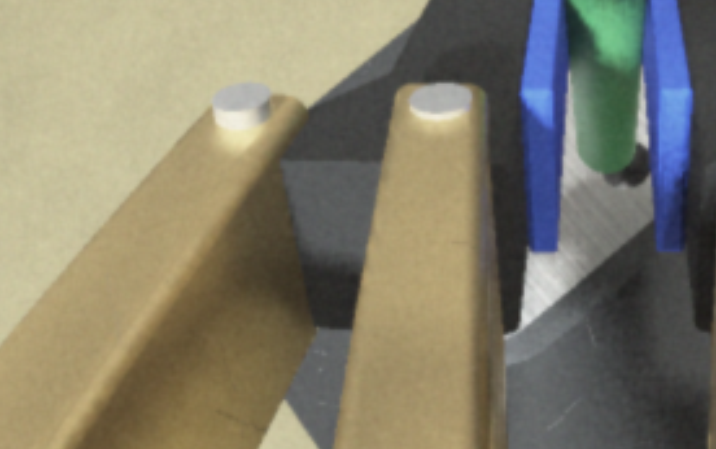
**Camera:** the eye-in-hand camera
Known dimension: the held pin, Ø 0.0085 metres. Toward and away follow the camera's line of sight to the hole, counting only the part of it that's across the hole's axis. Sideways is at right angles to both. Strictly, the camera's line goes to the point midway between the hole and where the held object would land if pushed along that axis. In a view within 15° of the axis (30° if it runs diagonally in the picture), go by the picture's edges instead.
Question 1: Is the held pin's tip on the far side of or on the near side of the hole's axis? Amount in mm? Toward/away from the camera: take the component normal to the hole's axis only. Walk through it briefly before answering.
Leading end at (606, 146), hole at (626, 164)
Gap along the axis ≈ 22.6 mm
Pushed straight in, it lands at (626, 192)
Its miss has a component of 26.6 px to the near side
Scale that way ≈ 5.71 px/mm
Offset = 26.6 / 5.71 = 4.7 mm
Final answer: Near side, 4.7 mm

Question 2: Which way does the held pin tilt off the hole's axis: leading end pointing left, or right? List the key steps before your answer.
Leading end at (606, 146)
30 mm back along its center line: (605, 60)
If it were straight, that would be at (569, 60)
The difference has a component of 33.9 px right
At about 8.56 px/mm, that's 33.9 / 8.56 = 4.0 mm
Its top leans asin(4.0 / 30) = 8° that way, so its leading end points left
Final answer: Left

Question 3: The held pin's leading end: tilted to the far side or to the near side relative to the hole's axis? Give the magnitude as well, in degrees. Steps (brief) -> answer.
Leading end at (606, 146)
30 mm back along its center line: (605, 60)
If it were straight, that would be at (569, 60)
The difference has a component of 13.1 px to the near side
At about 7.68 px/mm, that's 13.1 / 7.68 = 1.7 mm
Its top leans asin(1.7 / 30) = 3° that way, so its leading end points to the far side
Final answer: Far side, 3°

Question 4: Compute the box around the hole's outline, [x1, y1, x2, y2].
[600, 139, 652, 189]

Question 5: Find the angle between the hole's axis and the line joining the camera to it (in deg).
20°
